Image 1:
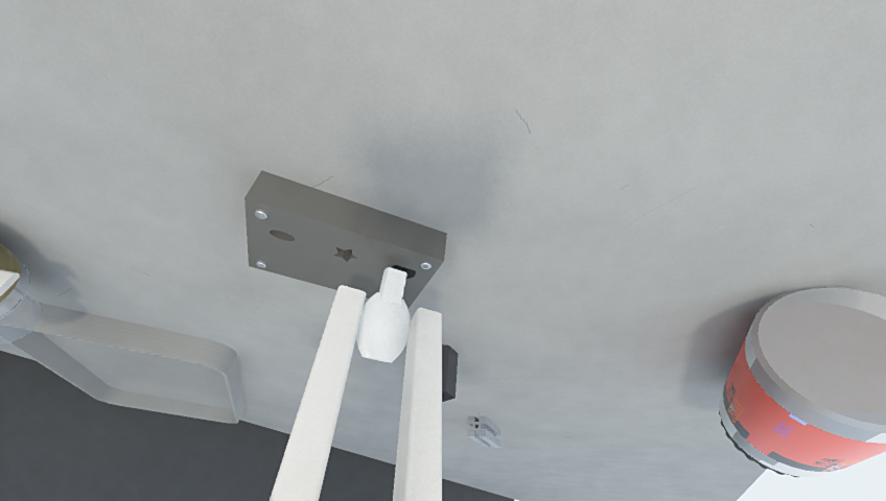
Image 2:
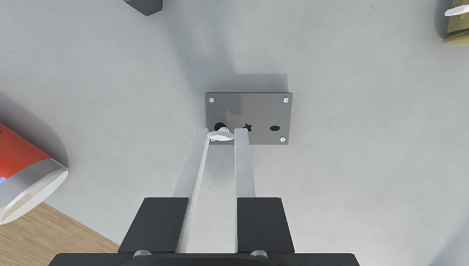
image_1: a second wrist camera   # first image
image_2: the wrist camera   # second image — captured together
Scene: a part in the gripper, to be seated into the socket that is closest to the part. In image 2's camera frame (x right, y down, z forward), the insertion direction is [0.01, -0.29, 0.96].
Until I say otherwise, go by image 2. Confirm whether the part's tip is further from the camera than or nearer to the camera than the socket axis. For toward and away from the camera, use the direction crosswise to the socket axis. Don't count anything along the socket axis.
further

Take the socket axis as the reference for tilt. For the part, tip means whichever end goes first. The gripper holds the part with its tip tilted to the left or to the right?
The tip is tilted to the right.

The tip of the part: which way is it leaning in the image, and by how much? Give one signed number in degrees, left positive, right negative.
-4°

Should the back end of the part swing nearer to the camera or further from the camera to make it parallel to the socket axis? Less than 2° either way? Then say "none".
further

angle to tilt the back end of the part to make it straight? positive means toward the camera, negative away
-10°

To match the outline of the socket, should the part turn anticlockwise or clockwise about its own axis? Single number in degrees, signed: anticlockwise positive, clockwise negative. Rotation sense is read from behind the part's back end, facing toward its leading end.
4

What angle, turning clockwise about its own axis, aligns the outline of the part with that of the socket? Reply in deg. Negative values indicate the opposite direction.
-4
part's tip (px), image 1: [395, 271]
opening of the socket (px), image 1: [403, 271]
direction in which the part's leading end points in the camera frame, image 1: [0.13, -0.88, 0.46]
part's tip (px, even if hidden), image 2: [223, 132]
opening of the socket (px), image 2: [220, 128]
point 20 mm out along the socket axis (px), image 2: [218, 135]
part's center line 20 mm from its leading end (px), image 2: [221, 135]
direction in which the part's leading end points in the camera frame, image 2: [0.03, -0.11, 0.99]
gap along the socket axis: 3.0 mm
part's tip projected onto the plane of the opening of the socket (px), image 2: [224, 131]
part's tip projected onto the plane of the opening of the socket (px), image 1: [397, 265]
